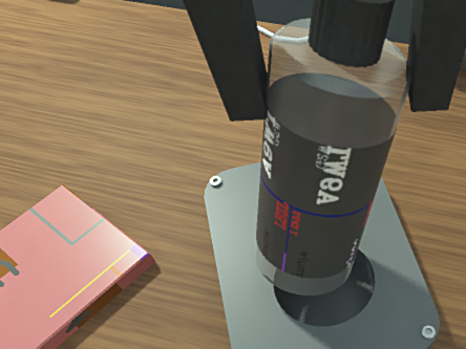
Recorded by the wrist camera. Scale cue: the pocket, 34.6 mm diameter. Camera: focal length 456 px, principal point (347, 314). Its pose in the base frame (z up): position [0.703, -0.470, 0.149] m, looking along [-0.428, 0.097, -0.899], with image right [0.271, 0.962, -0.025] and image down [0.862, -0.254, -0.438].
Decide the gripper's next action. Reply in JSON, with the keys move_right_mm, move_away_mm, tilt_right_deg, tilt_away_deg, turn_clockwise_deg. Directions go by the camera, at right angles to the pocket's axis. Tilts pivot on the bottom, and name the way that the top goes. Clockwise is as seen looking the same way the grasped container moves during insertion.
{"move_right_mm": 5.8, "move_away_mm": -6.0, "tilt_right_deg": -15, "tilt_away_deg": -8, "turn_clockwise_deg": 0}
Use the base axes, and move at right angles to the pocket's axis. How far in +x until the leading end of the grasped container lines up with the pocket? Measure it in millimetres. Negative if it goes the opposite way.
6.5
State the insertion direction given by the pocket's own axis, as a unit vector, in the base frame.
[0.00, 0.00, -1.00]
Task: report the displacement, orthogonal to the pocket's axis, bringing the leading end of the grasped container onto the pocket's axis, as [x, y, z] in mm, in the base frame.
[6.5, 5.2, 0.0]
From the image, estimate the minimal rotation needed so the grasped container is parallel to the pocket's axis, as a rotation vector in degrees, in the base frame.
[16, 7, 0]
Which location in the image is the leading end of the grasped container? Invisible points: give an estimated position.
(303, 261)
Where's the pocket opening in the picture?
(324, 280)
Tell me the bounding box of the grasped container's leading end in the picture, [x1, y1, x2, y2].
[260, 232, 344, 294]
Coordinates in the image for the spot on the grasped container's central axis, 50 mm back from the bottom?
(329, 126)
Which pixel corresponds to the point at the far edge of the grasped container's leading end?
(297, 232)
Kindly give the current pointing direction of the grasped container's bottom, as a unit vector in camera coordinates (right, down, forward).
[-0.21, 0.59, 0.78]
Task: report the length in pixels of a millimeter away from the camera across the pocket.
2.5
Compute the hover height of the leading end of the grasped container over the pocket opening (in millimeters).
4.3 mm
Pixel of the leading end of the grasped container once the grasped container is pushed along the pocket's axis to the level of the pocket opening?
(304, 268)
